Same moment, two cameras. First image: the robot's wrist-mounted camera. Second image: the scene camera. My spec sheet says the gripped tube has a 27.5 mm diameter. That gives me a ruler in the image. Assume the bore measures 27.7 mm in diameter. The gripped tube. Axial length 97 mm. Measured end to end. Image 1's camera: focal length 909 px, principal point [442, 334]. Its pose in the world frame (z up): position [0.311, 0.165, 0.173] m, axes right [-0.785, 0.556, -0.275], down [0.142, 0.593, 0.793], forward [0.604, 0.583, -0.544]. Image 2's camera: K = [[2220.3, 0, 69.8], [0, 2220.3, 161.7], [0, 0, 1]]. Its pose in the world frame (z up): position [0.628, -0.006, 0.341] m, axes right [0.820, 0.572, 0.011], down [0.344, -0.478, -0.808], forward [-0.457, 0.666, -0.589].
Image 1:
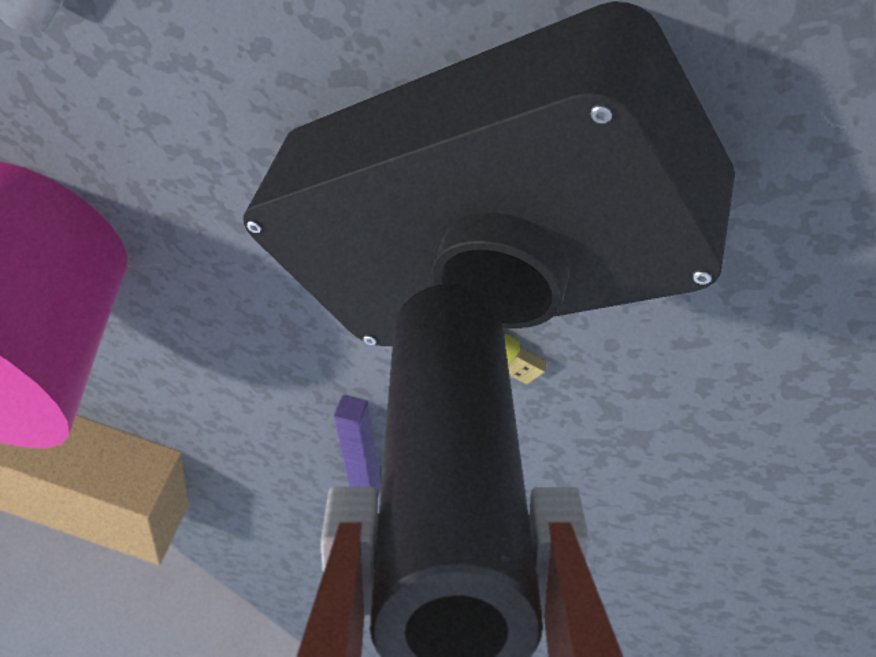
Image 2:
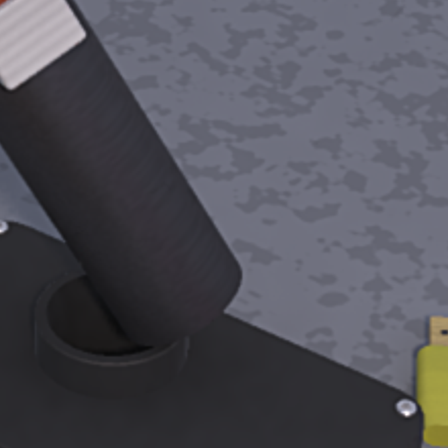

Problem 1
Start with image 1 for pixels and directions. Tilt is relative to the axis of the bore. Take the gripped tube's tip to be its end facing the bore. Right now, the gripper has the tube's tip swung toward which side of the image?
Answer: Left

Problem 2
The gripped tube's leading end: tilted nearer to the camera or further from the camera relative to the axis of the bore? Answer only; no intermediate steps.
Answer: further

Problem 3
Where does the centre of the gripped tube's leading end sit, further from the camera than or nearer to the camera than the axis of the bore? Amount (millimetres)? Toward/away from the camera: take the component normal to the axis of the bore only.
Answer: further, 13 mm

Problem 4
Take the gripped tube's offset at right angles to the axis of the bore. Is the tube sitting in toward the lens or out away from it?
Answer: out
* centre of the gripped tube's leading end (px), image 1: [448, 333]
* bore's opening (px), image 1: [496, 288]
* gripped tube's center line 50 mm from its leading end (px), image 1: [451, 453]
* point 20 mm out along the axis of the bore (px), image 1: [475, 354]
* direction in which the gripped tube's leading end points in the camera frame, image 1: [-0.01, -0.49, 0.87]
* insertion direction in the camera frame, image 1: [0.27, -0.79, 0.54]
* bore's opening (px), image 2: [111, 312]
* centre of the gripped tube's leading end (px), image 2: [183, 299]
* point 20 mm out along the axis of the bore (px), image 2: [114, 238]
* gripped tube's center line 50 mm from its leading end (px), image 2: [63, 114]
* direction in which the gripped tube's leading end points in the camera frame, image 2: [0.49, 0.75, 0.44]
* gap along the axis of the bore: 8 mm
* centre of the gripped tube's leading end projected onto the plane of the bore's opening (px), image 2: [181, 329]
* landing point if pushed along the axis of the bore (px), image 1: [456, 308]

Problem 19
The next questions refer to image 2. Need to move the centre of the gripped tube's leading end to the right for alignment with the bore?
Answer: no

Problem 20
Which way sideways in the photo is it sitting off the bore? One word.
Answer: right
